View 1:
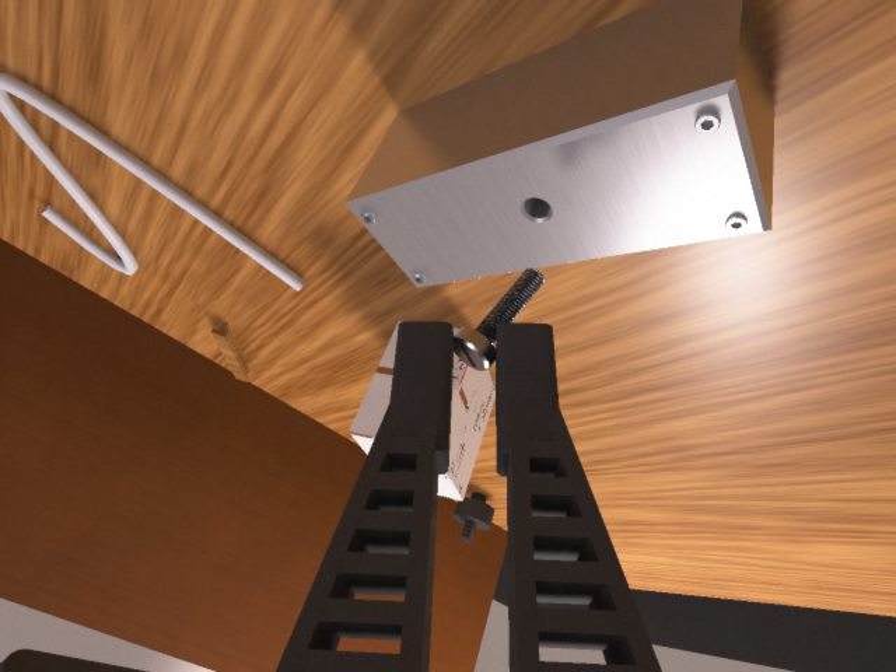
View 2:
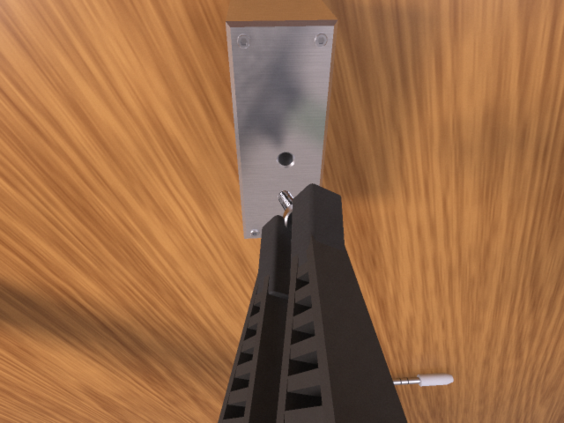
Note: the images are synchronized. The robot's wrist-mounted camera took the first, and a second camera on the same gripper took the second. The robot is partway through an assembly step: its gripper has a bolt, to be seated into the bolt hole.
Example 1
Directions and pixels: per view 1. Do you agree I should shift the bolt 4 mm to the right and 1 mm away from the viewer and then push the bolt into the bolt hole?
No. That move goes the wrong way. Swing the bolt's back end 19° to the right and 5° toward the viewer, pivoting on its tip. Shift the bolt 4 mm to the left and 1 mm away from the viewer. Then push it straight in.
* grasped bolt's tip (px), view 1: (535, 275)
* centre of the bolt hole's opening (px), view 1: (536, 210)
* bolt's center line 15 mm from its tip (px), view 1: (494, 324)
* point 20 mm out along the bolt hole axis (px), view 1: (515, 274)
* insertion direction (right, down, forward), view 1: [0.32, -0.80, 0.51]
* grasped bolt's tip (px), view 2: (284, 196)
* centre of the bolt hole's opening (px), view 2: (285, 160)
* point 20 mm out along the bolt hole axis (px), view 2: (290, 189)
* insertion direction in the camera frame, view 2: [-0.06, -0.64, 0.77]
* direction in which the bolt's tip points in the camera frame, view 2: [-0.19, -0.35, 0.92]
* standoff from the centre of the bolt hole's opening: 19 mm
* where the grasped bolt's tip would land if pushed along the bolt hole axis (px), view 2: (280, 168)
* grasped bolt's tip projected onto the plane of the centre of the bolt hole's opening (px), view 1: (554, 213)
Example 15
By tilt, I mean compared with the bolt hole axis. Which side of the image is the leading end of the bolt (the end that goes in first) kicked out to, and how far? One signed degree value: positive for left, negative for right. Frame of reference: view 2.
10°
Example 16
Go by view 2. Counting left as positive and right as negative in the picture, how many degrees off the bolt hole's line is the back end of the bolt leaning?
-10°
